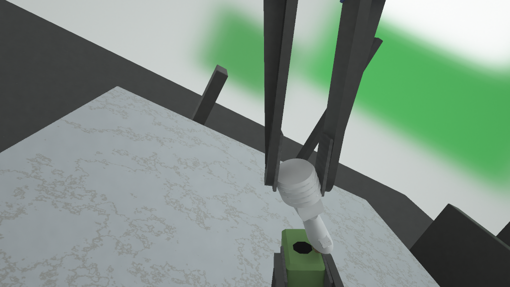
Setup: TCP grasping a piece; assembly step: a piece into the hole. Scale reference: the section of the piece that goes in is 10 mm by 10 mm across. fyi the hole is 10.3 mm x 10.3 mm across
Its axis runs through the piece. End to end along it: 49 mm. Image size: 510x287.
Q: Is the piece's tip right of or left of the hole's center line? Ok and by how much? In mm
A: right, 10.6 mm

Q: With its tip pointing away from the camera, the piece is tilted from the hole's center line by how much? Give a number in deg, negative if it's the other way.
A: 8

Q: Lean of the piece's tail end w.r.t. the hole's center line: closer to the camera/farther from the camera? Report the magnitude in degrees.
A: closer, 8°
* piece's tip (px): (322, 246)
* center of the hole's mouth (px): (302, 247)
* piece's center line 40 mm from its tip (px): (298, 185)
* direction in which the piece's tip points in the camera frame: [0.37, 0.87, 0.32]
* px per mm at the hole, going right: 1.9
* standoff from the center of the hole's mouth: 2.9 mm
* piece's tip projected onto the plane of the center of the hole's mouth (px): (322, 251)
